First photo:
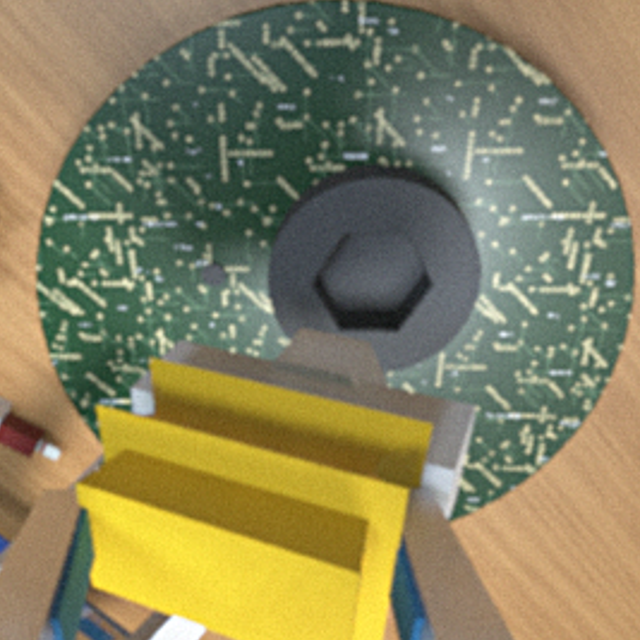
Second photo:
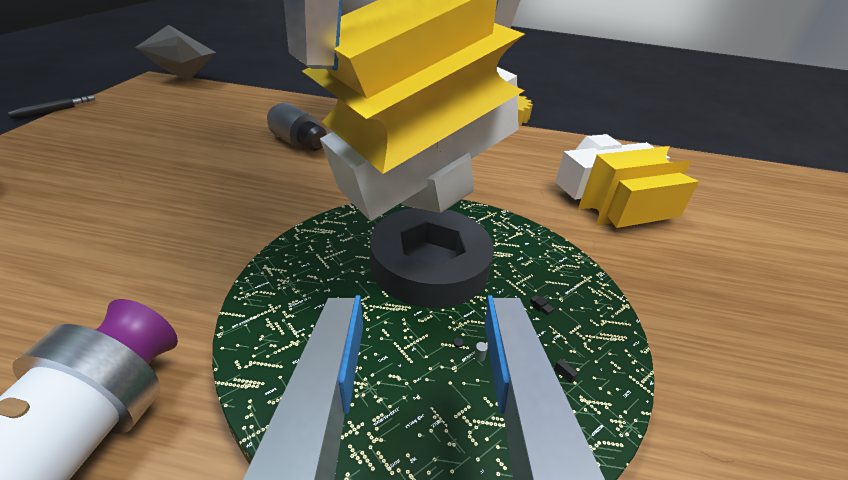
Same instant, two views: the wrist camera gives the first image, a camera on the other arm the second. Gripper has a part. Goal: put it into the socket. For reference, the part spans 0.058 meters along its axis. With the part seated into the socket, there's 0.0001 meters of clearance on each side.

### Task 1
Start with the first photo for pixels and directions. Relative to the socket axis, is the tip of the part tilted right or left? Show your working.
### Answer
Tip at [331, 384]
50 mm back along its center line: [230, 545]
If it were straight, that would be at [327, 562]
The difference has a component of 97.1 px left
At about 6.64 px/mm, that's 97.1 / 6.64 = 14.6 mm
Its back end leans asin(14.6 / 50) = 17° that way, so its tip points right
So: right
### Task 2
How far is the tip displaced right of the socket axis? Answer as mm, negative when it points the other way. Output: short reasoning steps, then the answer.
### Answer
Tip at [331, 384], socket at [371, 284]
Gap along the axis ≈ 33.1 mm
Pushed straight in, it lands at [333, 314]
Its miss has a component of 38.9 px left
Scale that way ≈ 4.18 px/mm
Offset = 38.9 / 4.18 = 9.3 mm
So: -9.3
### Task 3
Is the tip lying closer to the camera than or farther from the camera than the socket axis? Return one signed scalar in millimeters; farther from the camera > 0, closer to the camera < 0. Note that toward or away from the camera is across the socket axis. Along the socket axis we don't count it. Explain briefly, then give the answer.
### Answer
The first photo: tip at [331, 384], socket at [371, 284]
The second photo: tip at [435, 185], socket at [432, 241]
Let g be the gap along the axis, d the offset away from the first photo's camera, and s the offset to the right in the first photo
s ≈ -9.3 mm
In the first photo it looks 19.4 mm out along the axis: 0.4 g + 0.91 d + 0.06 s = 19.4
In the second photo it looks 18.9 mm out along the axis: 0.79 g - 0.42 d + 0.45 s = 18.9
Solving: g = 33.1 mm, d = 7.4 mm
So: +7.4
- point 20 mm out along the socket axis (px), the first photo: [374, 322]
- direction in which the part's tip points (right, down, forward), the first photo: [0.41, -0.51, 0.76]
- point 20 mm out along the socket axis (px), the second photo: [436, 199]
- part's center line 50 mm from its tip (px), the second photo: [407, 40]
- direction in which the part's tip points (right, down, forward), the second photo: [0.16, 0.66, 0.74]
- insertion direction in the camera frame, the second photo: [-0.07, 0.79, 0.61]
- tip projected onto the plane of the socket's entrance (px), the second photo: [427, 259]
